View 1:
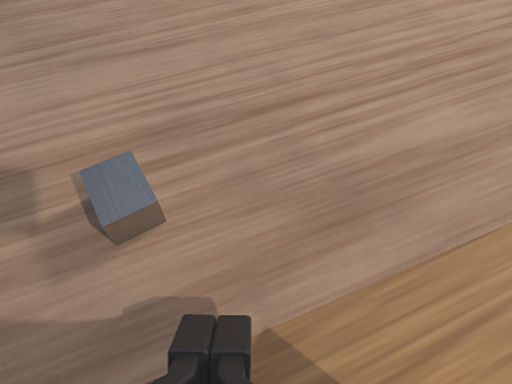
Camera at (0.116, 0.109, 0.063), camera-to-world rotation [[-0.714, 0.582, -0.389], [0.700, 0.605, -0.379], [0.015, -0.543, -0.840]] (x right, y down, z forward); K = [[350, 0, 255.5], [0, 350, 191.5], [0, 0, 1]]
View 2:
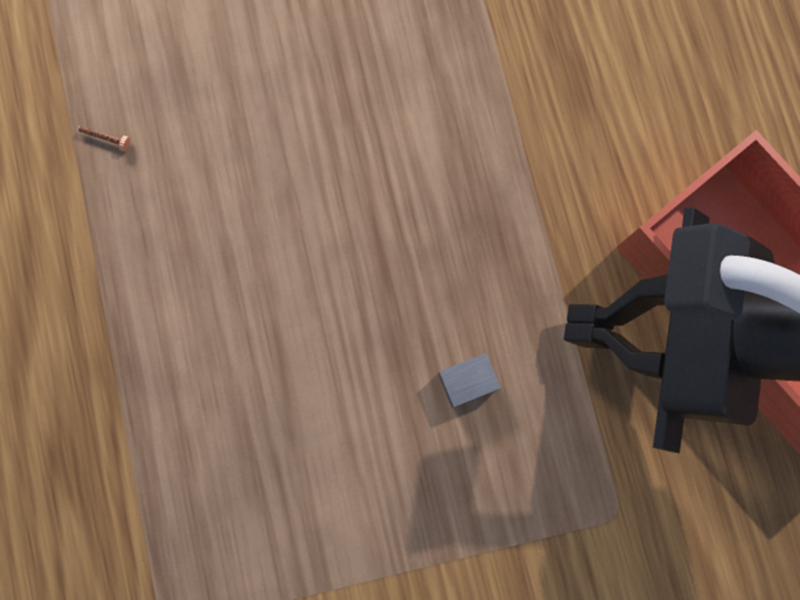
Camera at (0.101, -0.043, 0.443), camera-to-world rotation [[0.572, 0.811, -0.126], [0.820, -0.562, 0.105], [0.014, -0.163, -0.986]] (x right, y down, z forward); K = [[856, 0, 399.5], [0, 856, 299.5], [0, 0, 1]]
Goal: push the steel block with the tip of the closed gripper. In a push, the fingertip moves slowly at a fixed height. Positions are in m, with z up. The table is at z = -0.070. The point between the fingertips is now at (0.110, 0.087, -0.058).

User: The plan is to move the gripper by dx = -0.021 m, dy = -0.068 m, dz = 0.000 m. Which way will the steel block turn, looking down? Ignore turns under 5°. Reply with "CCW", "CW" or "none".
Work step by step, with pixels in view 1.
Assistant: The push goes from (216, 345) to (147, 183).
In view 1, it goes mostly up.
The center of mass is at (123, 197). Projected to the push's height, it's at (121, 192).
The push's line passes right of the center of mass.
Pushing up, right of the center of mass, turns it counterclockwise.
Answer: CCW

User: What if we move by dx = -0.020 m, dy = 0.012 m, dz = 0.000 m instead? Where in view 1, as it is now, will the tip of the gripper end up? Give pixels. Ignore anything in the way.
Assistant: (287, 327)

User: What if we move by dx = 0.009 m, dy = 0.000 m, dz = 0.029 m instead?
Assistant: (179, 352)
